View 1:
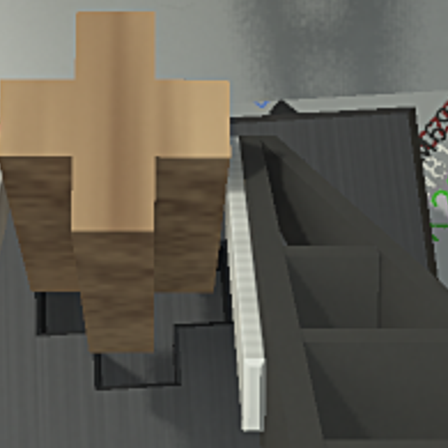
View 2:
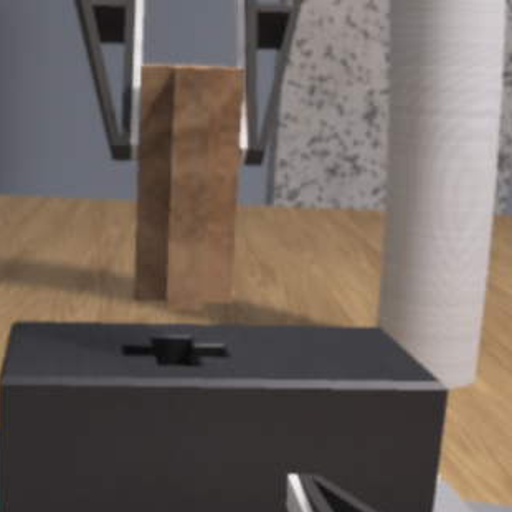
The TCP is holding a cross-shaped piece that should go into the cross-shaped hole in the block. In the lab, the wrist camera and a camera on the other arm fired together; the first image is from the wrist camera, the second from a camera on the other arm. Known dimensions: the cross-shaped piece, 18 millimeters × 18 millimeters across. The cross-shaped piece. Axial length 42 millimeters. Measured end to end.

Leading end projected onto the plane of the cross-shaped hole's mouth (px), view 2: (179, 350)
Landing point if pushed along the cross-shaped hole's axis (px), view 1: (124, 285)
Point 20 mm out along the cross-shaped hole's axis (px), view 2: (179, 246)
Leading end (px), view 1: (122, 260)
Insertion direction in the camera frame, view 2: [-0.04, 0.96, 0.27]
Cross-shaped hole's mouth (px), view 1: (133, 287)
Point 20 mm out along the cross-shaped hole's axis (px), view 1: (129, 237)
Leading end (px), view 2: (181, 297)
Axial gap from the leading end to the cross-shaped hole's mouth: 0.0104 m
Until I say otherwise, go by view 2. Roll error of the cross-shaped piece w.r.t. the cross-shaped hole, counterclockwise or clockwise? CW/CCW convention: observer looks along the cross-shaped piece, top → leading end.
Clockwise
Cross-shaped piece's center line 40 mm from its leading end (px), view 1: (114, 126)
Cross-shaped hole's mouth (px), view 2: (174, 349)
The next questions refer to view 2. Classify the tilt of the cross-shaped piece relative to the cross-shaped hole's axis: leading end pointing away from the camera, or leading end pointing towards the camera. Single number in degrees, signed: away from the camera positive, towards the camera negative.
1
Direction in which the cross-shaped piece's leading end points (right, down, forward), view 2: [-0.03, 0.96, 0.28]
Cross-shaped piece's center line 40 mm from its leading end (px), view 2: (191, 78)
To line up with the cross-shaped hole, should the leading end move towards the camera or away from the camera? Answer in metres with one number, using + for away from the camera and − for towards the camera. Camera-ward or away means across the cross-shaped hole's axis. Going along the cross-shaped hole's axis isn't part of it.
0.0002
